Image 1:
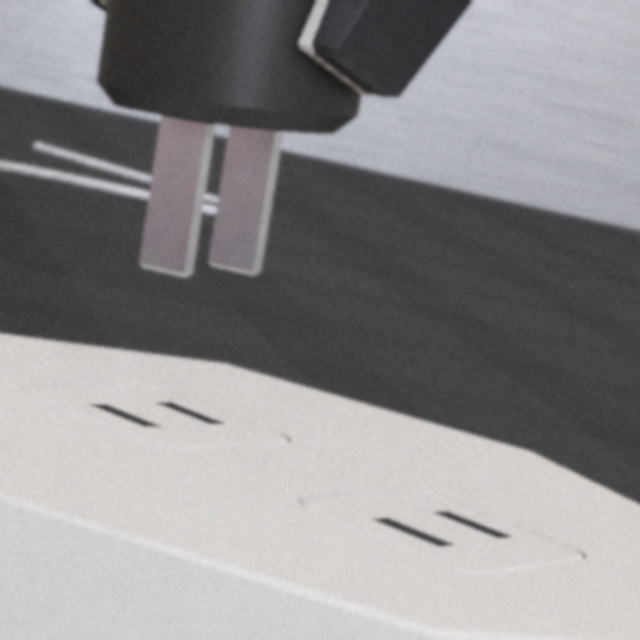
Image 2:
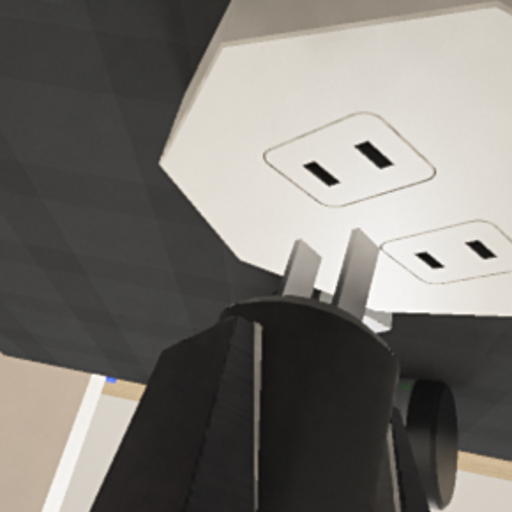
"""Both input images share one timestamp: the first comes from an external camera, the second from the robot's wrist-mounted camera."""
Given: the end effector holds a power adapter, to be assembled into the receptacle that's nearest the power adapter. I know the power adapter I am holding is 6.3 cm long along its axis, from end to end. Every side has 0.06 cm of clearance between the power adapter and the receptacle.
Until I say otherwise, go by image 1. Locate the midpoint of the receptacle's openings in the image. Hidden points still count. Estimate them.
[158, 414]
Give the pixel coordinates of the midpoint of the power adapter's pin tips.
[200, 271]
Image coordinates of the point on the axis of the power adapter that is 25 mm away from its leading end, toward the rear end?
[235, 44]
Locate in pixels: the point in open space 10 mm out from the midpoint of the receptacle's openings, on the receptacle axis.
[180, 329]
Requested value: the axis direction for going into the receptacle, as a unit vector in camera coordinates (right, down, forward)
[-0.22, 0.93, 0.28]
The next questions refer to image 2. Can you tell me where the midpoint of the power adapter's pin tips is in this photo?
[337, 242]
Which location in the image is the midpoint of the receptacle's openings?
[347, 165]
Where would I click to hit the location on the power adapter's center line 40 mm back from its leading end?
[265, 486]
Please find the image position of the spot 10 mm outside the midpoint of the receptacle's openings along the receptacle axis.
[339, 210]
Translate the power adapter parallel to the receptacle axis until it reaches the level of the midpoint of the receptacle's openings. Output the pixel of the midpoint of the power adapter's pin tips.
[350, 163]
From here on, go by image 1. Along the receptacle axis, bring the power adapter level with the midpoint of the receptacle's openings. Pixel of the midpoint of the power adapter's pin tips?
[162, 414]
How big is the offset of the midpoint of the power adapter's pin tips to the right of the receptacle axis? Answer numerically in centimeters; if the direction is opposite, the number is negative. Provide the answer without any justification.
+0.05
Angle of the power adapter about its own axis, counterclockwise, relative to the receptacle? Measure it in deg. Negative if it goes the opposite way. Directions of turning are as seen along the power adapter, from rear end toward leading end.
-2.1
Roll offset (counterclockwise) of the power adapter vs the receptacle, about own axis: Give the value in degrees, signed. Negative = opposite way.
-2.1
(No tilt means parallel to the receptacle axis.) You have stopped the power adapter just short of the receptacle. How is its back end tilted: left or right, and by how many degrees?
Left, 5.9°
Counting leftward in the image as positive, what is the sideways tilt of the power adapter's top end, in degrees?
5.9°
